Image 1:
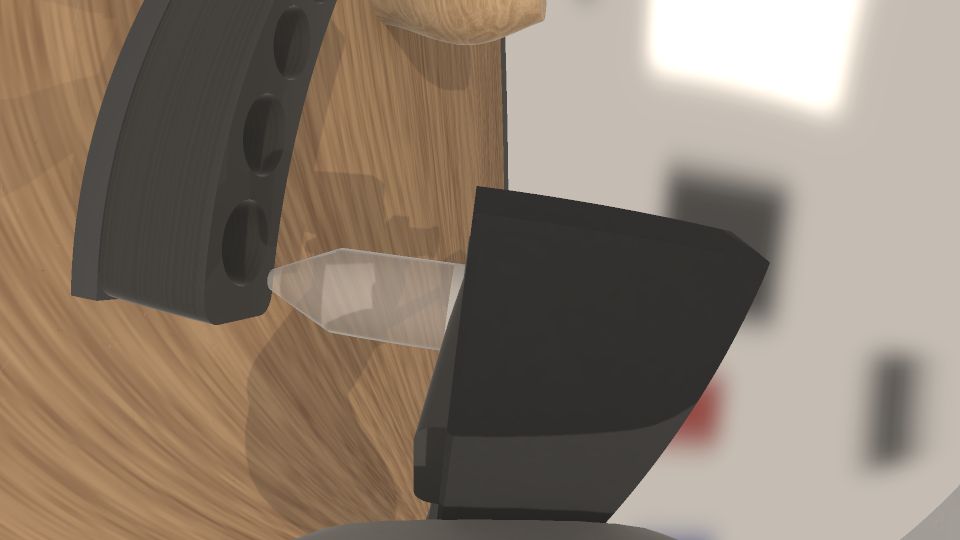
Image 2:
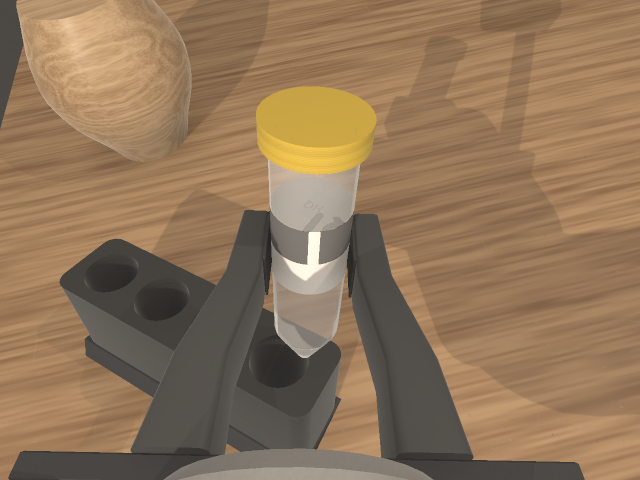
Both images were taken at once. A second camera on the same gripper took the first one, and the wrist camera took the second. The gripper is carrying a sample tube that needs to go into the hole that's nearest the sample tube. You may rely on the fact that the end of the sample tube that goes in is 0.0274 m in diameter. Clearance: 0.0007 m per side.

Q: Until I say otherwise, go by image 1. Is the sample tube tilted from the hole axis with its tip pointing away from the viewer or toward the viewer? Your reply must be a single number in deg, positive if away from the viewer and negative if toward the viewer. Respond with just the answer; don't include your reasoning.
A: -0.1

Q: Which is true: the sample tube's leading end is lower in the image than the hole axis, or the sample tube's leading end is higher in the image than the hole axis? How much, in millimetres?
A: lower, 10.8 mm

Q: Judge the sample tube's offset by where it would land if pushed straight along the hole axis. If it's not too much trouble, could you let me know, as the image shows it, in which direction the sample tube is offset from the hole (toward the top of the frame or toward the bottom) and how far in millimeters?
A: Toward the bottom of the frame, 10.8 mm

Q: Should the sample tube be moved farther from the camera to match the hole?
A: No

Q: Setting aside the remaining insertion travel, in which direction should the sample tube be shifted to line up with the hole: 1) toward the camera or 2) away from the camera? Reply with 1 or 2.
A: 1

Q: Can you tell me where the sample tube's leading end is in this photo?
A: [272, 279]

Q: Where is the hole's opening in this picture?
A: [246, 243]

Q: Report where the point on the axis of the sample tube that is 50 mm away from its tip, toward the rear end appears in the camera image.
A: [414, 302]

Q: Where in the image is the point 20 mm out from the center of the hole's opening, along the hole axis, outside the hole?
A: [297, 249]

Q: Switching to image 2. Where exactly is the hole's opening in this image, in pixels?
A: [279, 359]

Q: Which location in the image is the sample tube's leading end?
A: [304, 351]

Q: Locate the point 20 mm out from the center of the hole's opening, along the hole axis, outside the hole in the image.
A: [277, 337]

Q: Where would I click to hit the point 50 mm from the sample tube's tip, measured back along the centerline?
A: [308, 284]

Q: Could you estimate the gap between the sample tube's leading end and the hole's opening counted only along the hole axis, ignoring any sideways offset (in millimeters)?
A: 8.6 mm

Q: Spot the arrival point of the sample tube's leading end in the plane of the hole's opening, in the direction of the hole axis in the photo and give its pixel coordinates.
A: [304, 361]

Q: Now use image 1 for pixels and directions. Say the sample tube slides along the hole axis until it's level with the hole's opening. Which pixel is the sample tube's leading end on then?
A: [251, 276]

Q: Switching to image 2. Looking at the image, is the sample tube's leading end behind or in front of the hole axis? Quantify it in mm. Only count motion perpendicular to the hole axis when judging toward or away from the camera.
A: in front, 1.1 mm
